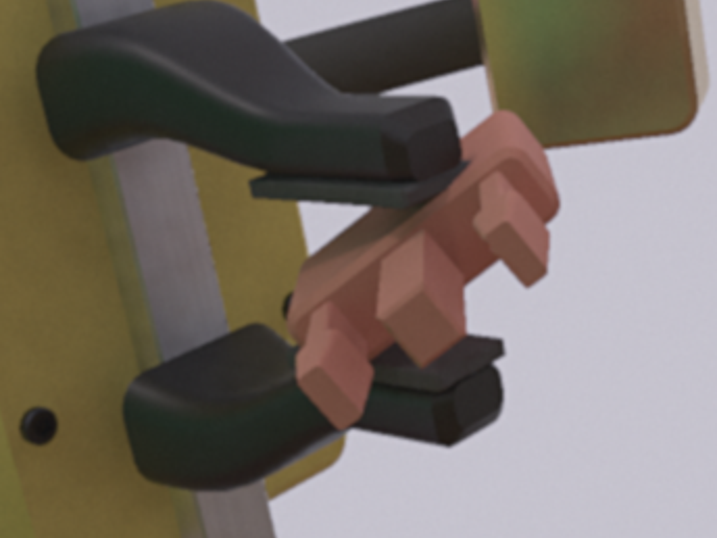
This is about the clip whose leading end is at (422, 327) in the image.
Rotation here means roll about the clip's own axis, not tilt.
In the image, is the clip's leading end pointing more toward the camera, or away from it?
Toward
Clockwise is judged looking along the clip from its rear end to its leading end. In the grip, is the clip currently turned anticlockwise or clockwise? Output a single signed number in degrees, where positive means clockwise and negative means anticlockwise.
29
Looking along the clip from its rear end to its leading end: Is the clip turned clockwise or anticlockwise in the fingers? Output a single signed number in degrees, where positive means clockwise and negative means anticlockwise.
29
